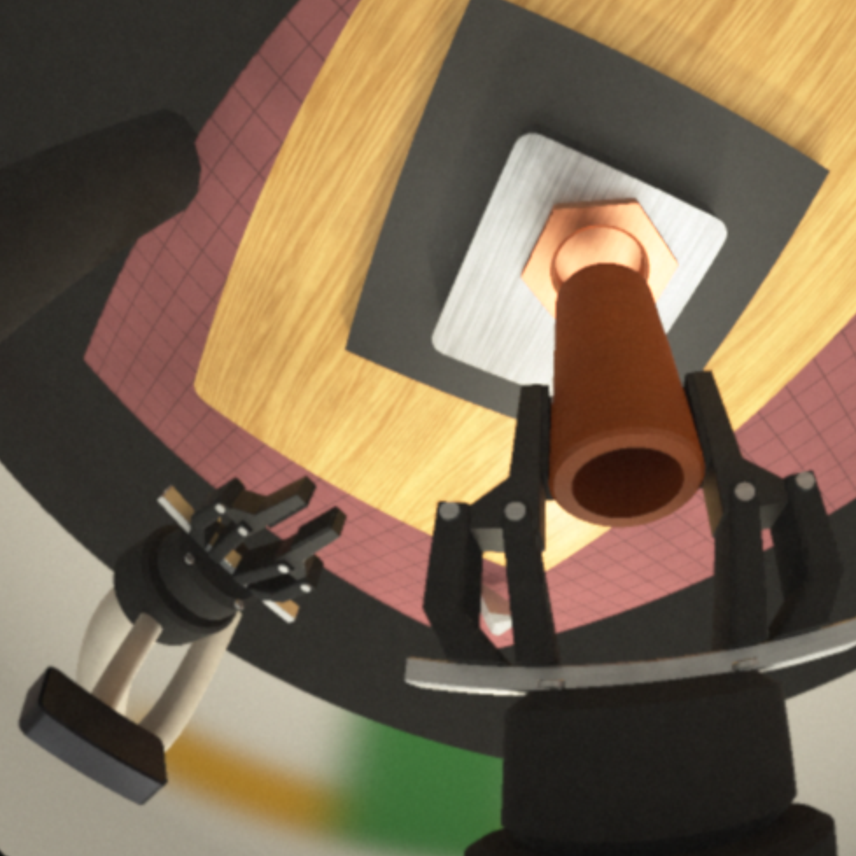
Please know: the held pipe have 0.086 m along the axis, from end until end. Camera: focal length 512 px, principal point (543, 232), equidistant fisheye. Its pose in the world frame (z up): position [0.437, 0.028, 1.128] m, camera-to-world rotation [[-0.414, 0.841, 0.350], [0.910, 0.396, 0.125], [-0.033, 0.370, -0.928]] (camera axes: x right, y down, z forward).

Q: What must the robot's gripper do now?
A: It's lined up and straight, so slide it straight in.
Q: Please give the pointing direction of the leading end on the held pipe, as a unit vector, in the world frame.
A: [0.00, 0.00, -1.00]
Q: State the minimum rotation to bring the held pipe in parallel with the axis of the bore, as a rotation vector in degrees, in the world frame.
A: [0, 0, 0]
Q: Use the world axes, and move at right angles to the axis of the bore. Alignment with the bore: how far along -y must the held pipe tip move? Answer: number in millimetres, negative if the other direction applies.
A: -0.1
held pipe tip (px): (604, 307)
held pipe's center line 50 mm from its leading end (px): (616, 392)
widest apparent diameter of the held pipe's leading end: 99 px
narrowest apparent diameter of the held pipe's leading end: 85 px
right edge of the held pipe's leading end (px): (653, 299)
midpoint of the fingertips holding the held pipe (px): (617, 396)
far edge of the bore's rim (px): (606, 310)
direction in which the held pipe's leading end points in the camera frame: [0.03, -0.37, 0.93]
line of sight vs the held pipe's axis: 30°
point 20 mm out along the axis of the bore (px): (603, 294)
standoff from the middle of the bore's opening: 29.2 mm
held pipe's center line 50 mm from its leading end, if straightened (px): (616, 392)
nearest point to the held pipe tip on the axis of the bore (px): (605, 306)
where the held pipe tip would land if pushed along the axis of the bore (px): (599, 272)
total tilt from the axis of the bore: 0°
